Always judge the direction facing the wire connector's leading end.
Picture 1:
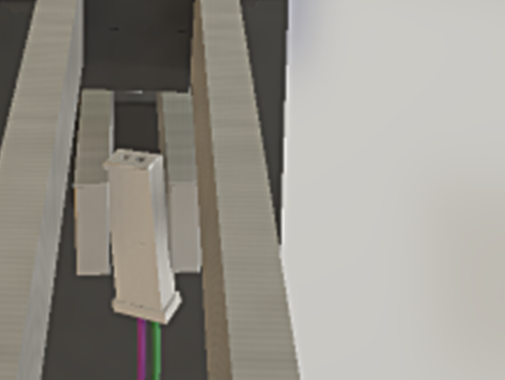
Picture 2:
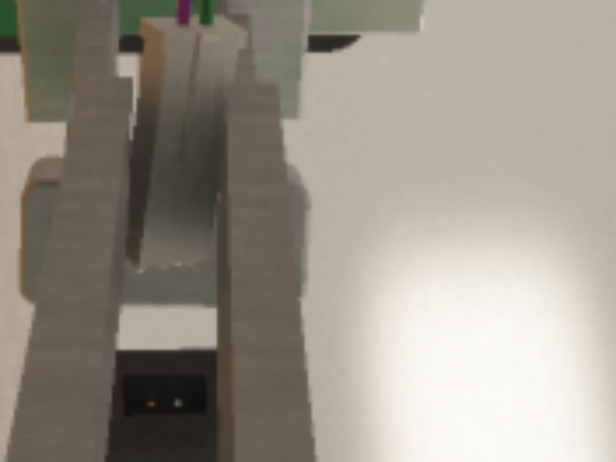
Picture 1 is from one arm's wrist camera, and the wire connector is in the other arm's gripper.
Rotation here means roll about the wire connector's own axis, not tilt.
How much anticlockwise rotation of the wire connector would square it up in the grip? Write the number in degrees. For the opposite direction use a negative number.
+28
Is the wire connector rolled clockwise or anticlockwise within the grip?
Clockwise
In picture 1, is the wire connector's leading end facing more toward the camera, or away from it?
Toward
